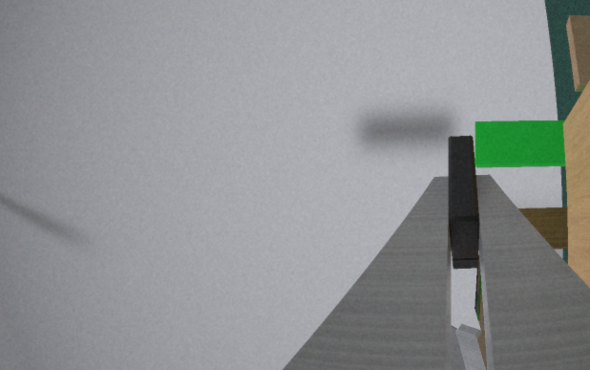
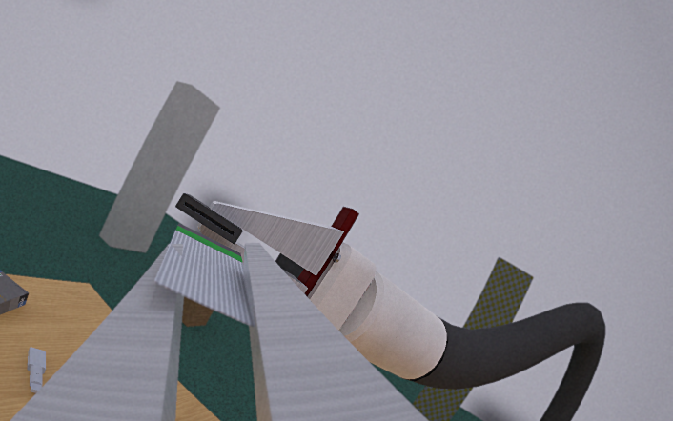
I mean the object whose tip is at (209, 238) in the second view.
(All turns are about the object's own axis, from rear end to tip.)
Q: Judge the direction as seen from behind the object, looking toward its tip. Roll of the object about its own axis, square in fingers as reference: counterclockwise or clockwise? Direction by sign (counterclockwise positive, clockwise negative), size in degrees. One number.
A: -28
